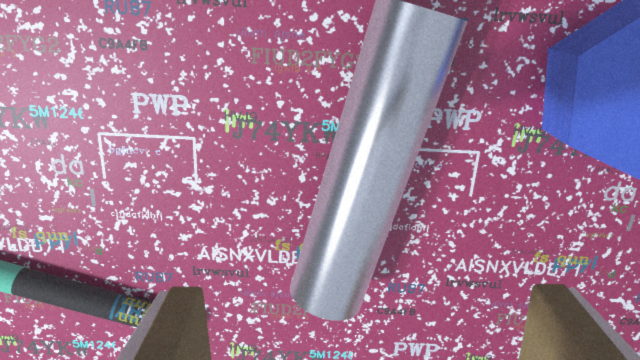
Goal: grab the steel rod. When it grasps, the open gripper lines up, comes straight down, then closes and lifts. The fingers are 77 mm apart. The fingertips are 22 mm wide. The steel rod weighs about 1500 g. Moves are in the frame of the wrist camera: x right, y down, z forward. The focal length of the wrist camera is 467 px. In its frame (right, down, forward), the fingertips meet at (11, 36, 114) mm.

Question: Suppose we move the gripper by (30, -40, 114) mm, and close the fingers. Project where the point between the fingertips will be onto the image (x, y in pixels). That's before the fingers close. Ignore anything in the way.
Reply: (404, 171)

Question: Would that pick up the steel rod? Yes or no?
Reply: No

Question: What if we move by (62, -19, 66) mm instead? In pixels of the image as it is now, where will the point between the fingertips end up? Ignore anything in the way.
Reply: (509, 224)
